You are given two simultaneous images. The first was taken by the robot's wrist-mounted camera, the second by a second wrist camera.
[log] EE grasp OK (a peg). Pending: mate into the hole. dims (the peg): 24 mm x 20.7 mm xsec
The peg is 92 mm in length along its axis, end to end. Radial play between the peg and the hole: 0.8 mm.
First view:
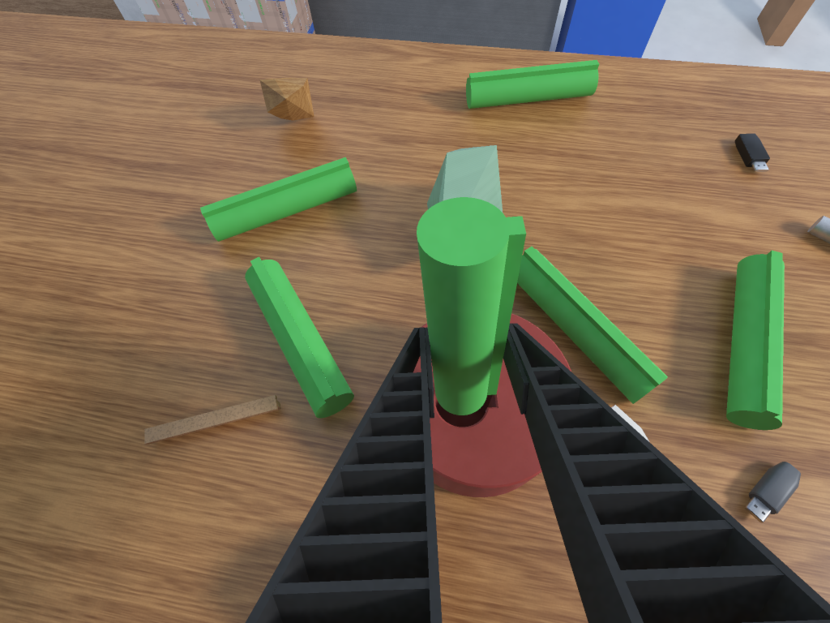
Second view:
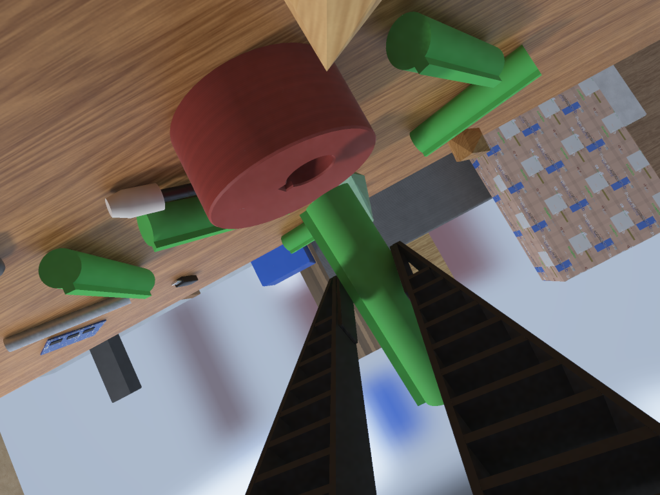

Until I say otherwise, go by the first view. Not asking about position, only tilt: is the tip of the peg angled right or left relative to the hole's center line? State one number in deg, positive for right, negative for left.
4.0

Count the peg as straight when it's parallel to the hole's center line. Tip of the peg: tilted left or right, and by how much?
Right by 4.0°

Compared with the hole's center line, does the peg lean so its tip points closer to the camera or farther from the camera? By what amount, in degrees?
3.7° closer

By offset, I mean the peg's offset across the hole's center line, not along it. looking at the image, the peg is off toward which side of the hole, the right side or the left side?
the left side

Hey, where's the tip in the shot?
(461, 390)

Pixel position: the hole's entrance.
(461, 400)

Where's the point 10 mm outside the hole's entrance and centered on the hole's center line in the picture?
(462, 393)

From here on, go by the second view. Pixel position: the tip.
(327, 197)

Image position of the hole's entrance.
(310, 171)

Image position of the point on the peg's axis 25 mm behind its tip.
(359, 248)

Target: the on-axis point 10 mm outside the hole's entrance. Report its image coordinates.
(322, 192)

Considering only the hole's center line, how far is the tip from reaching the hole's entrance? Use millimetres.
13.0 mm

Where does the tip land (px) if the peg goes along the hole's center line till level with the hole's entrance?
(312, 170)

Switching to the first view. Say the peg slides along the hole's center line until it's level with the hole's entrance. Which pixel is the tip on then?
(459, 399)

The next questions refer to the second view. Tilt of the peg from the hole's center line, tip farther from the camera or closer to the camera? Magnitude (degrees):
3.9° closer

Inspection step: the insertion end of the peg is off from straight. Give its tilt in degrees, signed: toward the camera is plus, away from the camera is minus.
3.9°

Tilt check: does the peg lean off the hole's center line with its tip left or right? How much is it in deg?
3.7° left

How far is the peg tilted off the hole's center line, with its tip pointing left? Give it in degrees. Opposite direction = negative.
3.7
